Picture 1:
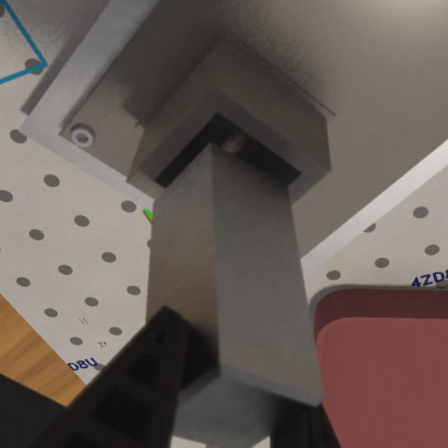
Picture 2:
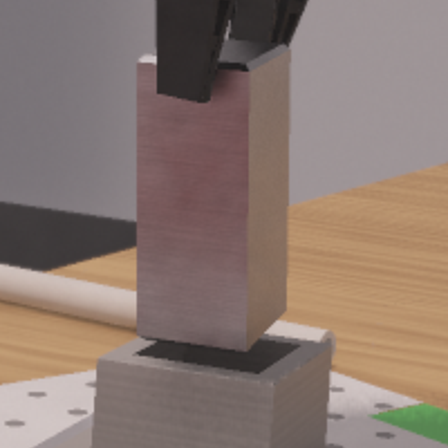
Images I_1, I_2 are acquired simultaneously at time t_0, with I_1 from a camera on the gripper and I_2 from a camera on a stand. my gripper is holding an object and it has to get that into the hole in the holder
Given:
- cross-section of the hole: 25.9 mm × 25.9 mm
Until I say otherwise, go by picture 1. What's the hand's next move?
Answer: Swing the object's back end 7.7 degrees left and 4.9 degrees to the near side, pivoting on its leading end. Shift the object 1.3 mm right and 1.3 mm to the near side. Then guide it straight in.
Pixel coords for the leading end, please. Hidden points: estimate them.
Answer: (220, 190)
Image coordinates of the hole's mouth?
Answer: (227, 177)
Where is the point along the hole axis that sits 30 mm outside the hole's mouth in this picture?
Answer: (216, 264)
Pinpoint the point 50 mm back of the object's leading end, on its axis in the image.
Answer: (230, 382)
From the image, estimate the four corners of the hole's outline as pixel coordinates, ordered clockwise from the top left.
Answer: (217, 111), (302, 173), (236, 233), (153, 181)
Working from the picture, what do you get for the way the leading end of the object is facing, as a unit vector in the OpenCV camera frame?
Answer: [-0.11, -0.67, 0.73]
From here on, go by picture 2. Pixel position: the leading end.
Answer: (213, 328)
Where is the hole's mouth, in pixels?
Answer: (219, 349)
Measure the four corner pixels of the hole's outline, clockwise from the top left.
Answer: (132, 354), (184, 327), (302, 344), (258, 374)
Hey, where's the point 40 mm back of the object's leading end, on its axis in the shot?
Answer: (214, 132)
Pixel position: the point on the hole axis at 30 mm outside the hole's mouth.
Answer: (230, 198)
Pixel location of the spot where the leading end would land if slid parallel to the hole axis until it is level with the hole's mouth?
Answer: (212, 347)
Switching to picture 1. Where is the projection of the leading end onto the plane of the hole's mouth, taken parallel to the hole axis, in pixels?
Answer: (221, 180)
